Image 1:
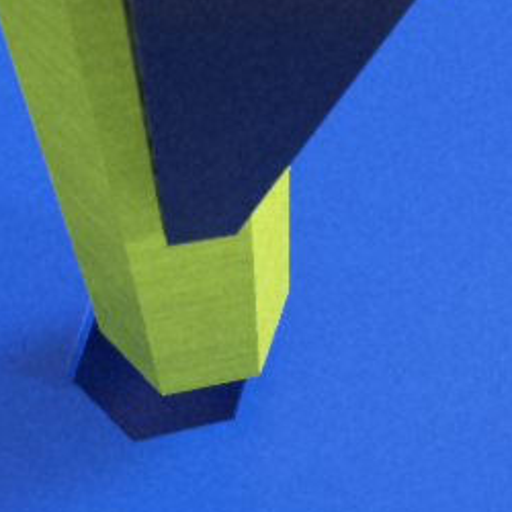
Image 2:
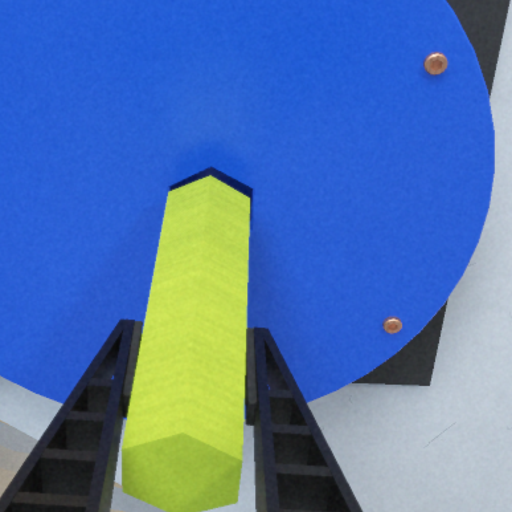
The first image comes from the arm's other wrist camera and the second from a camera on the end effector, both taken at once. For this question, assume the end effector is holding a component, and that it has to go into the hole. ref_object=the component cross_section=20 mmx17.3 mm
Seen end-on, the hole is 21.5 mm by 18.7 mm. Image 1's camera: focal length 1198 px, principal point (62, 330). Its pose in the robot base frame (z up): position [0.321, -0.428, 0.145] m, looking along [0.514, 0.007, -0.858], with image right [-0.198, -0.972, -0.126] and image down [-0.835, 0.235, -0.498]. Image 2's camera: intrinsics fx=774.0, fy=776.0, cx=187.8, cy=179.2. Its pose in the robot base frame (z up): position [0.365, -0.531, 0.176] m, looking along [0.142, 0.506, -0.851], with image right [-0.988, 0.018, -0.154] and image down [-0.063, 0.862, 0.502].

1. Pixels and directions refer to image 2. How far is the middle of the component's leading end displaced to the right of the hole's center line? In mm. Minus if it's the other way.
-0.5
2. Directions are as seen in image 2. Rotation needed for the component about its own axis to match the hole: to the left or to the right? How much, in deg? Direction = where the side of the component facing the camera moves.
3 degrees left
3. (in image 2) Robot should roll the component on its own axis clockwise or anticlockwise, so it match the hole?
anticlockwise
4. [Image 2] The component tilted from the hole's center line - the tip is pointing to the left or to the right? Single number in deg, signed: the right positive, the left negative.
+1
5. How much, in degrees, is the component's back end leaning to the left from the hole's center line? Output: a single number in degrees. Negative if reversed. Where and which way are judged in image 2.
+1
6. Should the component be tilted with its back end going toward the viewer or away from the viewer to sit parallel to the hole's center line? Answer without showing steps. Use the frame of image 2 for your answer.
Toward
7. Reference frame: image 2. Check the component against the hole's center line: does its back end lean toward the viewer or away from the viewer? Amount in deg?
3 degrees away
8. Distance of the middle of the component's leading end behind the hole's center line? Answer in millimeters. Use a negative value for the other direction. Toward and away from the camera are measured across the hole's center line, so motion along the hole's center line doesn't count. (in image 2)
-3.7
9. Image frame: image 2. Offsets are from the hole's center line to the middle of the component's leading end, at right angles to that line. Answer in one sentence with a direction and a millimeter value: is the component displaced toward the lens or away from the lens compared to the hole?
It is displaced 3.7 mm toward the lens.
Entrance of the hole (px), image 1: (161, 351)
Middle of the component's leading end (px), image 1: (193, 310)
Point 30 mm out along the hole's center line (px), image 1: (150, 213)
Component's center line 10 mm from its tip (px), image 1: (186, 265)
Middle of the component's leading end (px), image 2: (207, 214)
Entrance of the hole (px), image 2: (210, 209)
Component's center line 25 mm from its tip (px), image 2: (199, 293)
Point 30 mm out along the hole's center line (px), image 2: (204, 293)
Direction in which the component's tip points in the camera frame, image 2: [0.08, -0.55, 0.83]
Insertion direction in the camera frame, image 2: [0.06, -0.51, 0.86]
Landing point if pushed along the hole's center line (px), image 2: (209, 195)
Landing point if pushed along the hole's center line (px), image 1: (194, 341)
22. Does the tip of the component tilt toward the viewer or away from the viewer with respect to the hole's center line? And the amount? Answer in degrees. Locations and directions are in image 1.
1 degree toward
